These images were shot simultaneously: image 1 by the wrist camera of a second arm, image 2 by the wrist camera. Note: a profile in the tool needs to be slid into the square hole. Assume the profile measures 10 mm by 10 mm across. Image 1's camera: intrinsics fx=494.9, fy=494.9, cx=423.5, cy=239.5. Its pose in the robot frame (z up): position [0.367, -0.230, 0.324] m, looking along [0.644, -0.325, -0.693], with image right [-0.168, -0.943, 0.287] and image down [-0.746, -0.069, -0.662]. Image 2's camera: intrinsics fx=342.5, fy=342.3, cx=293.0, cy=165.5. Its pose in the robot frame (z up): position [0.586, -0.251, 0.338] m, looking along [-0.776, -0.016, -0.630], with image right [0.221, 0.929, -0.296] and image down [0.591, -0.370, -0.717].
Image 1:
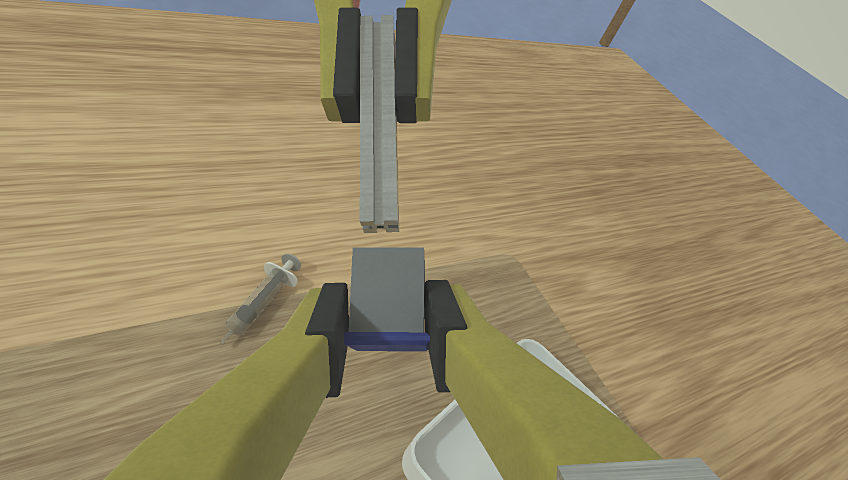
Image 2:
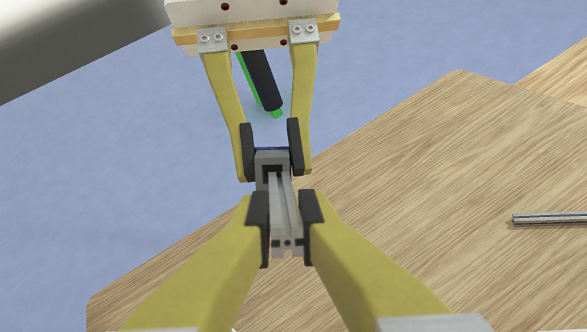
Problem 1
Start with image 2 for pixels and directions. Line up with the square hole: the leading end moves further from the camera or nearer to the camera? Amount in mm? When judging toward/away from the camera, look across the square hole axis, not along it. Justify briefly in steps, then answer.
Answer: Image 2: leading end at (278, 181), square hole at (272, 174)
Image 1: leading end at (380, 226), square hole at (391, 256)
Let g be the gap along the axis, d the offset away from image 2's camera, and s the offset to the right in image 2
s ≈ 3.4 mm
In image 2 it looks 3.3 mm out along the axis: 0.26 g + 0.97 d - 0.04 s = 3.3
In image 1 it looks 8.0 mm out along the axis: 0.97 g - 0.26 d - 0.04 s = 8.0
Solving: g = 8.7 mm, d = 1.2 mm
Answer: nearer, 1.2 mm
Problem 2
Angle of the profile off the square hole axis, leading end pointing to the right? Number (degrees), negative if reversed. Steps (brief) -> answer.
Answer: Leading end at (278, 181)
50 mm back along its center line: (284, 221)
If it were straight, that would be at (278, 221)
The difference has a component of 5.8 px to the right
At about 2.86 px/mm, that's 5.8 / 2.86 = 2.0 mm
Its tail end leans asin(2.0 / 50) = 2° that way, so its leading end points to the left
Answer: -2
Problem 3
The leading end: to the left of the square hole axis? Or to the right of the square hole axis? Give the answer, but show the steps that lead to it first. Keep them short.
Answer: Leading end at (278, 181), square hole at (272, 174)
Gap along the axis ≈ 8.8 mm
Pushed straight in, it lands at (279, 176)
Its miss has a component of 6.6 px to the right
Scale that way ≈ 1.94 px/mm
Offset = 6.6 / 1.94 = 3.4 mm
Answer: right
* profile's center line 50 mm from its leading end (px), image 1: (378, 71)
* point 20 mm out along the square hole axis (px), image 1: (392, 187)
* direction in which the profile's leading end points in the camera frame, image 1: [0.04, 0.95, -0.29]
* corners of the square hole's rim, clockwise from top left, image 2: (261, 164), (282, 164), (283, 184), (262, 184)
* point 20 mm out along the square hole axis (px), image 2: (271, 185)
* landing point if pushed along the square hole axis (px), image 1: (379, 257)
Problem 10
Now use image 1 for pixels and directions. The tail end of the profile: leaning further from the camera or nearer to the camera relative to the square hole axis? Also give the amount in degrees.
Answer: 0°
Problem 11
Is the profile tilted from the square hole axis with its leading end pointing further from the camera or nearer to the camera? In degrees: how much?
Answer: 0°
